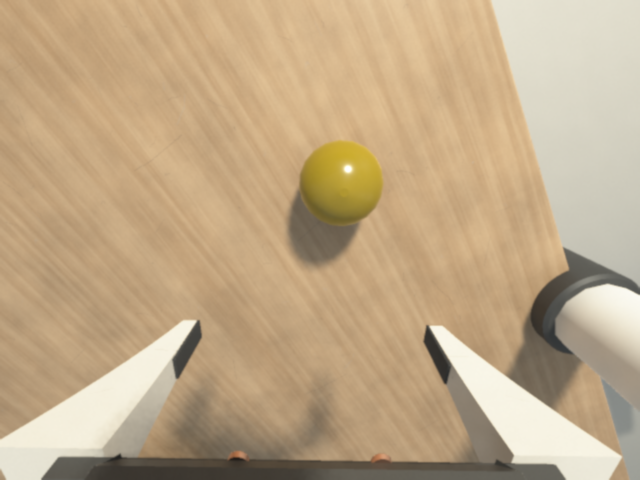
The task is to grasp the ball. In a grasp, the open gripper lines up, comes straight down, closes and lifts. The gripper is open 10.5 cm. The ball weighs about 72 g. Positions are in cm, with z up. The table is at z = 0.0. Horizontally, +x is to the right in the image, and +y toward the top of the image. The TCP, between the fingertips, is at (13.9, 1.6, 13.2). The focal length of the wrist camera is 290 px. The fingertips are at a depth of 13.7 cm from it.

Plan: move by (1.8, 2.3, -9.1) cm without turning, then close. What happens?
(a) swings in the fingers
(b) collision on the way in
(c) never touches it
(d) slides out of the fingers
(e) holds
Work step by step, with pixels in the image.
Open fingertips: (267, 222) and (410, 226)
Their height above the table: 4.1 cm
Way in: clear.
The fingers overlap it by 1.0 cm from their tips.
They meet a corner or a slope.
That's too steep for friction to hold.
Answer: d

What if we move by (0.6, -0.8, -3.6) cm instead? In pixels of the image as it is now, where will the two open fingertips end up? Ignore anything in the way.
(237, 300) and (412, 304)

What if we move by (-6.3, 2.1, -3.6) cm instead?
(106, 255) and (294, 260)

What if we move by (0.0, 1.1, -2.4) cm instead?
(215, 281) and (411, 286)

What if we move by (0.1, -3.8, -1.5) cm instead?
(223, 366) and (408, 370)
